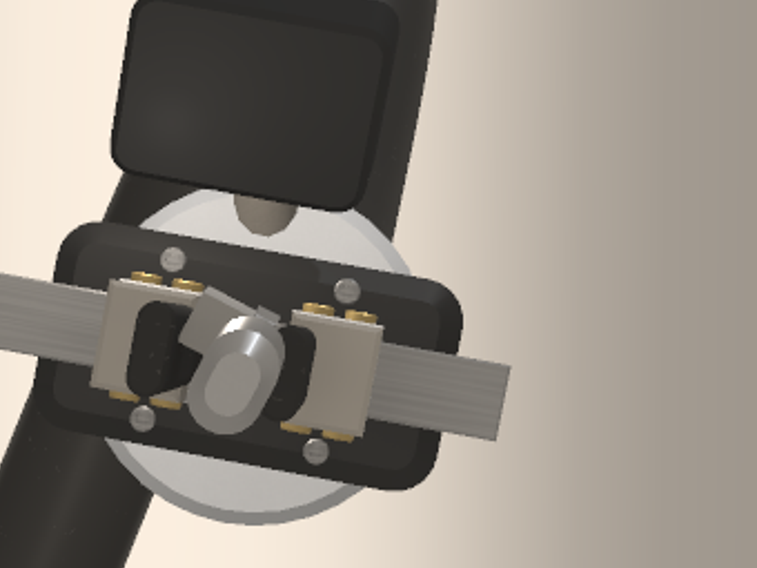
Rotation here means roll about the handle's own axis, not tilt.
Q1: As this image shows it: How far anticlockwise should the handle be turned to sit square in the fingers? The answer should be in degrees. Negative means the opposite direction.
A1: +18
